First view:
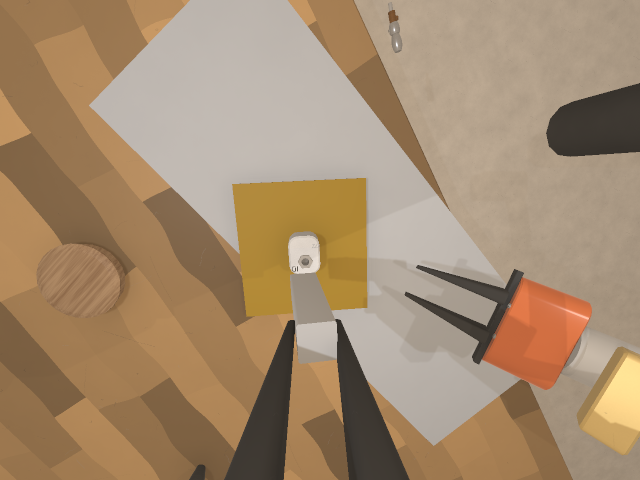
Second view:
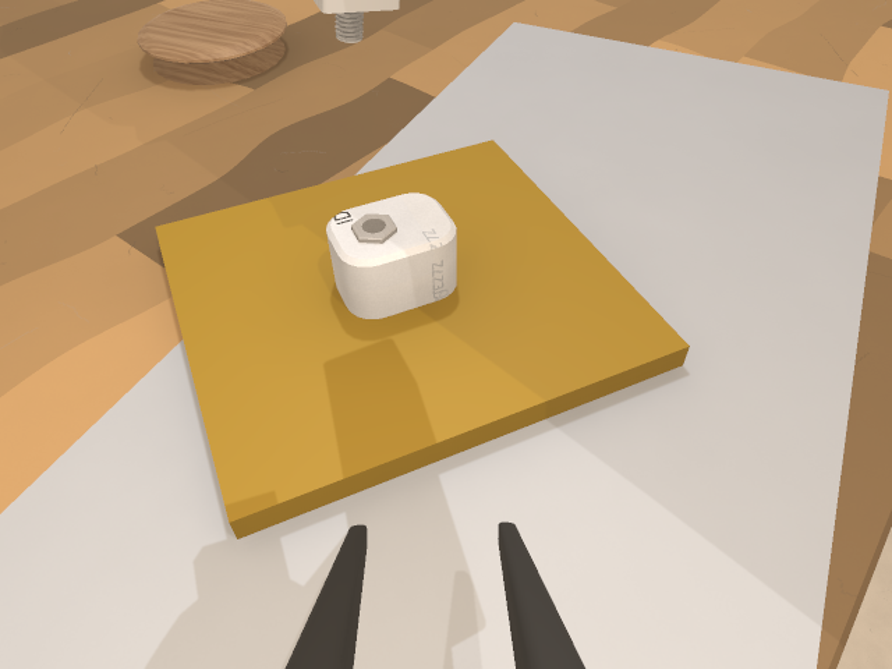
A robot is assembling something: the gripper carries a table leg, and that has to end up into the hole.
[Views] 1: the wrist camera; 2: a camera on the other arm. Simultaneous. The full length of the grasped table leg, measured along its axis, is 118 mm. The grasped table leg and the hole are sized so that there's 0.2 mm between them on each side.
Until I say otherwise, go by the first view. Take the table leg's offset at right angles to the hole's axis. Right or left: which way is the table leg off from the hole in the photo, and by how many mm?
Left, 3 mm

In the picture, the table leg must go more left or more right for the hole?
More right

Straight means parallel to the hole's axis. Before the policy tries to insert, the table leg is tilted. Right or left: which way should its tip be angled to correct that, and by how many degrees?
Right, 3.0 degrees

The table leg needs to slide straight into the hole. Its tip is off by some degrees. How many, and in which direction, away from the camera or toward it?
7.0 degrees, away from the camera.

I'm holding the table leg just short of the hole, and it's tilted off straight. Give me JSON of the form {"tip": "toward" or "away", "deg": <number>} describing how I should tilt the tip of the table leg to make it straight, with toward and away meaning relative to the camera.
{"tip": "toward", "deg": 7.0}
